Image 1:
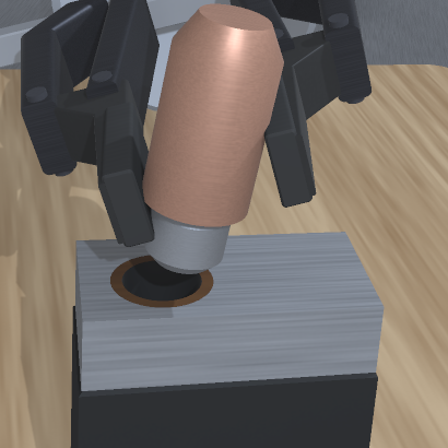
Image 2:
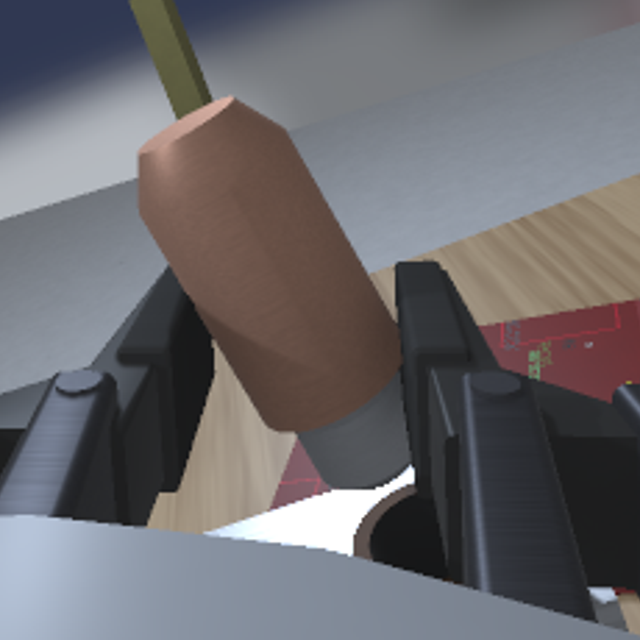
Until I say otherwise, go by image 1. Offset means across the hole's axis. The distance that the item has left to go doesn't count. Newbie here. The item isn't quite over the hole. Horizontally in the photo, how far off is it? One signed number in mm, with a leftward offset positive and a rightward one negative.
-3.8 mm
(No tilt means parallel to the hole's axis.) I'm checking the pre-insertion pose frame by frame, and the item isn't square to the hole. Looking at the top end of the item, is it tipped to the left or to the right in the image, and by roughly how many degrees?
To the right, about 9°
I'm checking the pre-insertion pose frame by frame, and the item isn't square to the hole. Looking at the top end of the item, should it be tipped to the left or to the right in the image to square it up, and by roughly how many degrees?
To the left, about 9°
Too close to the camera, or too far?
Too close.
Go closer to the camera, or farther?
Farther.
